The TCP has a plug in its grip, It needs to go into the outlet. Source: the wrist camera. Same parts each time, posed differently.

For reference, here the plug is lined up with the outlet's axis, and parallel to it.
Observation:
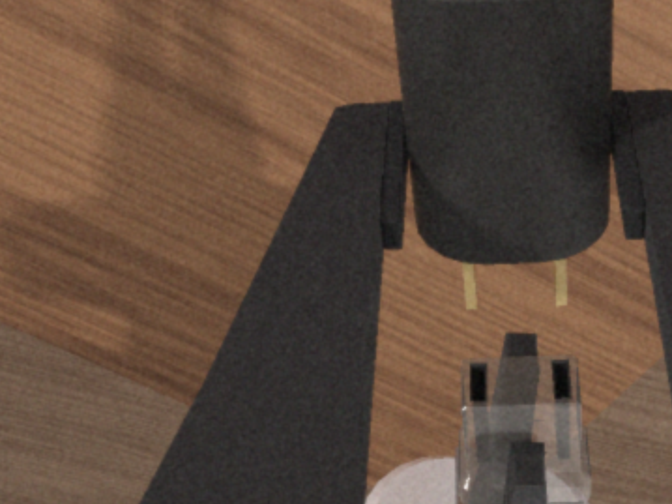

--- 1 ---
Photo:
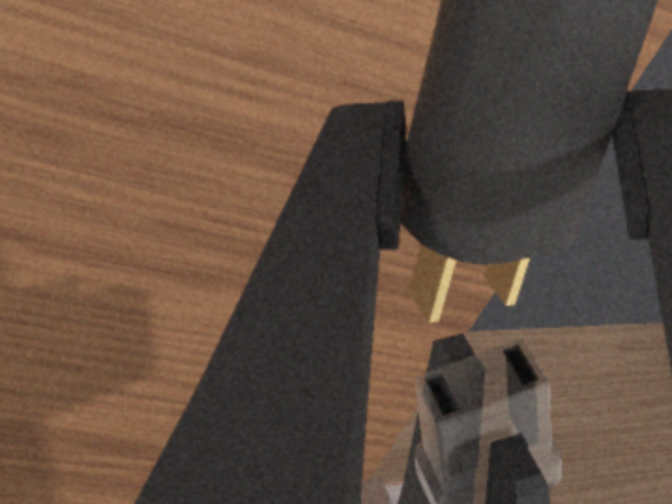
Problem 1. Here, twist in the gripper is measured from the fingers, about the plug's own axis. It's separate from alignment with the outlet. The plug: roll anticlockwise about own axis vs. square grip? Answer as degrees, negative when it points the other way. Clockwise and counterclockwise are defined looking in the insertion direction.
31
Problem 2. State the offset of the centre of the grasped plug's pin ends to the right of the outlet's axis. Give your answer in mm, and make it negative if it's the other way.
-2.0
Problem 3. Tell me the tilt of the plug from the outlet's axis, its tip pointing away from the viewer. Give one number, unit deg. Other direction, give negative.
-5
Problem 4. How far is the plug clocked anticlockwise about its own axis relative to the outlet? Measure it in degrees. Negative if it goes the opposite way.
7
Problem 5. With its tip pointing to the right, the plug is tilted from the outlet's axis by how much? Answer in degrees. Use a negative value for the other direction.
-17
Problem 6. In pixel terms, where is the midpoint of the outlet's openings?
[481, 379]

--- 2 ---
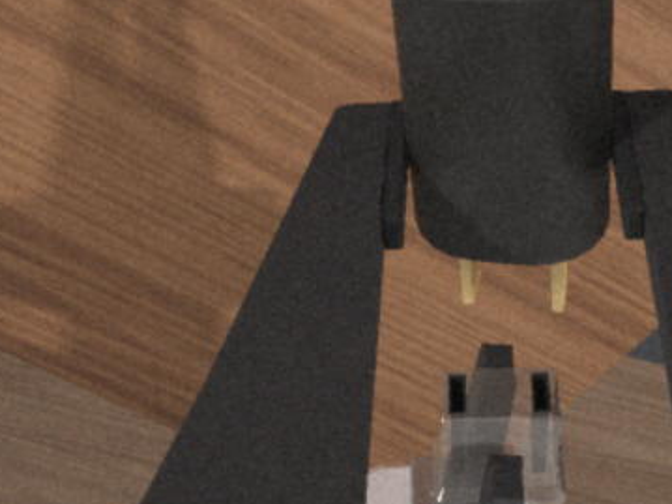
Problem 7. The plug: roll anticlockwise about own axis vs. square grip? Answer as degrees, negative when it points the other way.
-10
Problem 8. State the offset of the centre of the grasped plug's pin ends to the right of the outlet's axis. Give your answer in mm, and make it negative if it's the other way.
2.0
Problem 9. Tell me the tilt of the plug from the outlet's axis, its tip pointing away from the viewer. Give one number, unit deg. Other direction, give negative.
0
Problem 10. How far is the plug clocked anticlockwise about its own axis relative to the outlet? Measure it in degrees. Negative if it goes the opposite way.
-12
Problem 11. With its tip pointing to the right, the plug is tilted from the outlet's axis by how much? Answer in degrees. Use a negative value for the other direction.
3
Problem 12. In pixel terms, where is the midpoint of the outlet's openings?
[499, 392]

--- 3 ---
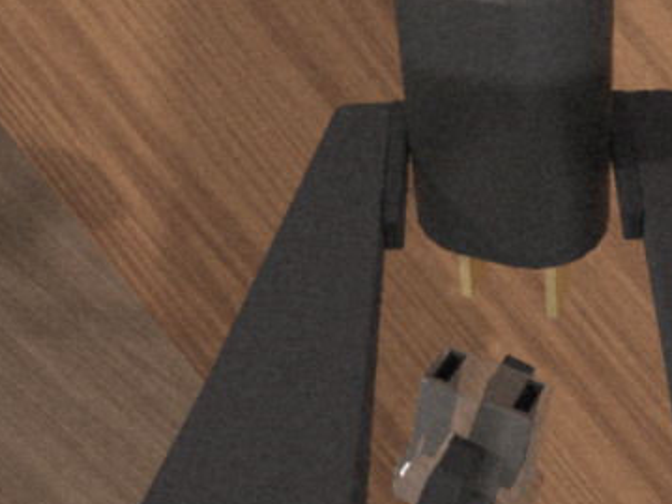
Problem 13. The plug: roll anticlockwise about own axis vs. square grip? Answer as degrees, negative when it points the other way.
-21
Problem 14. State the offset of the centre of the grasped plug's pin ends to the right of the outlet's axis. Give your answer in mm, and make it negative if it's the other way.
1.3
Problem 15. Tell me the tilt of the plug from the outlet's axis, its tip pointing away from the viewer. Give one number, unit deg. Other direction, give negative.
12
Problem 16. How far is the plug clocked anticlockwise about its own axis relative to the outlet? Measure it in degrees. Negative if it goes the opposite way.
1
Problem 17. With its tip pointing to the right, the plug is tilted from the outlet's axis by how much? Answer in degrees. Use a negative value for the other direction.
10
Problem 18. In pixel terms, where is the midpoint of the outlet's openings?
[489, 380]

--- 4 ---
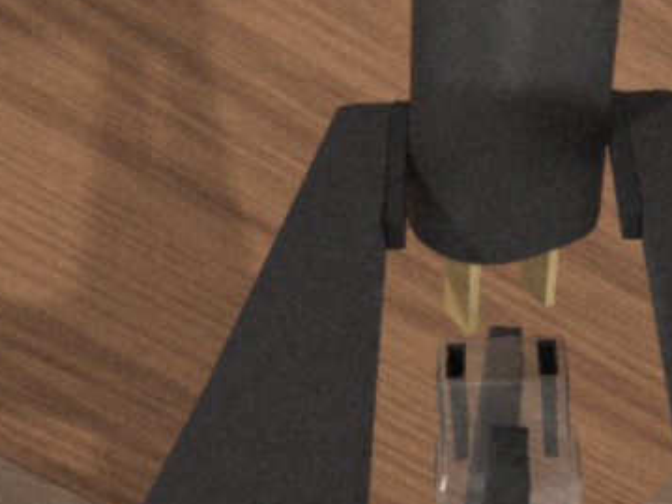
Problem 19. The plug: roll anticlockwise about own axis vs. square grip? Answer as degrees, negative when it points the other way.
32
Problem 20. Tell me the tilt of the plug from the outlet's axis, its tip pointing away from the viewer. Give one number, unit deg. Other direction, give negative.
0
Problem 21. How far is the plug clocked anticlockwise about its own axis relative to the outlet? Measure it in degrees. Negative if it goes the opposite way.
32
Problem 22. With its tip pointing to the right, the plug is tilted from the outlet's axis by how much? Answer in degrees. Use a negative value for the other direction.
-5
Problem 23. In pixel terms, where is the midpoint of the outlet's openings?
[501, 358]

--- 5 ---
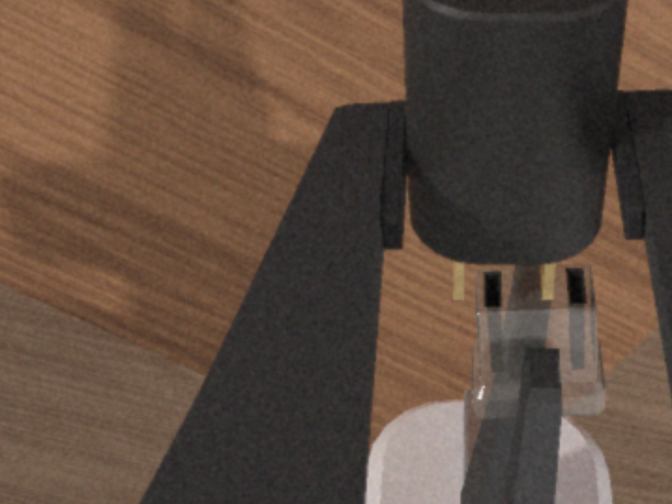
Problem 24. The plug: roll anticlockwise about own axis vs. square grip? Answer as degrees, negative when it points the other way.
0
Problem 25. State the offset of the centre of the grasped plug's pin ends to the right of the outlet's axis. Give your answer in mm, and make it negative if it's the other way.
-4.7
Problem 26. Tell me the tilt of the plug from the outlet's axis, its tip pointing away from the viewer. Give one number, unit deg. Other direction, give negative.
4
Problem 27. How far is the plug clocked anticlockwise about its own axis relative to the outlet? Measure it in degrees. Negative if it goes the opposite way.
0
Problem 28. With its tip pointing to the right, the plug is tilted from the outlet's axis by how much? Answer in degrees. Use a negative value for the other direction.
-4
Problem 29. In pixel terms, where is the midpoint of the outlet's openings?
[534, 287]
